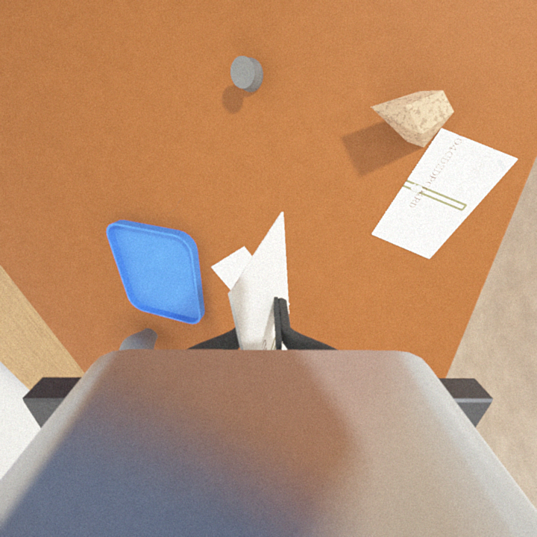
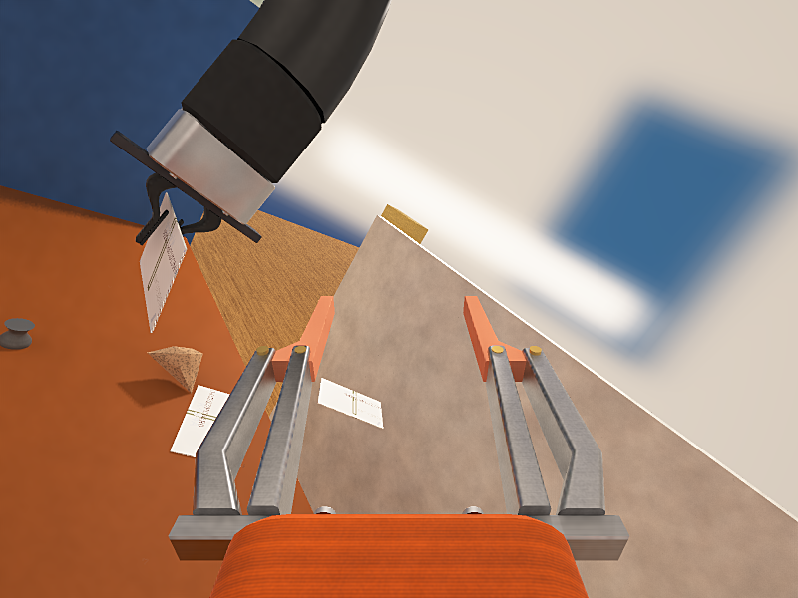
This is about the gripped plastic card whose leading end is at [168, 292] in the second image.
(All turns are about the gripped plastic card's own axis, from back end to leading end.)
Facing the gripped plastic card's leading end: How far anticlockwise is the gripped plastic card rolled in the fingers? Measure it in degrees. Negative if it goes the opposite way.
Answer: 16
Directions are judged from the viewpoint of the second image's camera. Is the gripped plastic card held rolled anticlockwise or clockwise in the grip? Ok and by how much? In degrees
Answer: Anticlockwise, 16 degrees
